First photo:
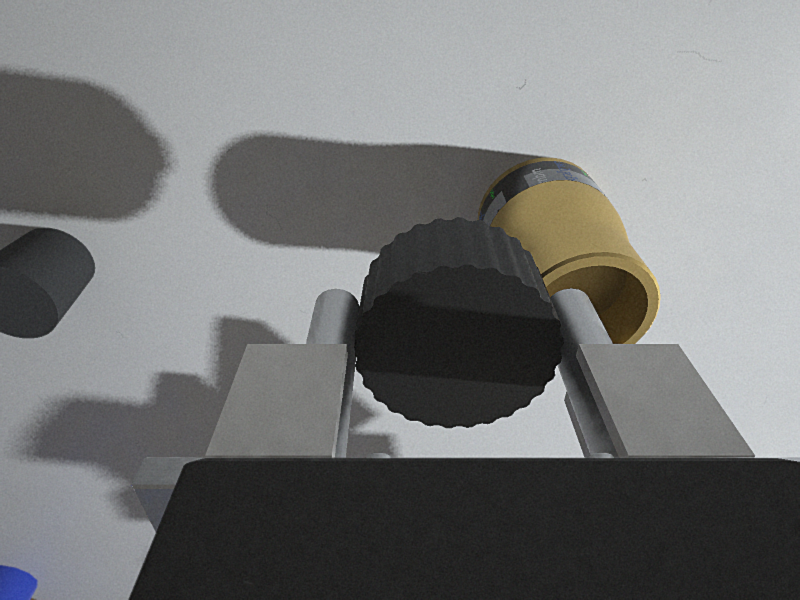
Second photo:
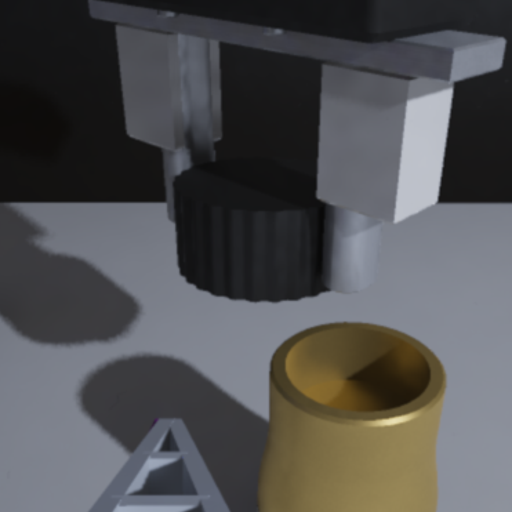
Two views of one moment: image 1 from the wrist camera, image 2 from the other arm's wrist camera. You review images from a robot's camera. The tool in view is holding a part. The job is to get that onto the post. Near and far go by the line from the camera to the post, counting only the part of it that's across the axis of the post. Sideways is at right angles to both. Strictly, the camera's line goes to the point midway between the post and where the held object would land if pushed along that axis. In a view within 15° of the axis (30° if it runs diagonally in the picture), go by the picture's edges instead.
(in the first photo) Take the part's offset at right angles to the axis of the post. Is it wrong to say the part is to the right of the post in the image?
Yes
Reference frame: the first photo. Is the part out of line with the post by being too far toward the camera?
Yes
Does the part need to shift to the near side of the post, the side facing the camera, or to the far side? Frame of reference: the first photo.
far
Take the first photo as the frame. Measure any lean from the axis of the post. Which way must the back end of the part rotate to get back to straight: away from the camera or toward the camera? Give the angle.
Away from the camera, 3°
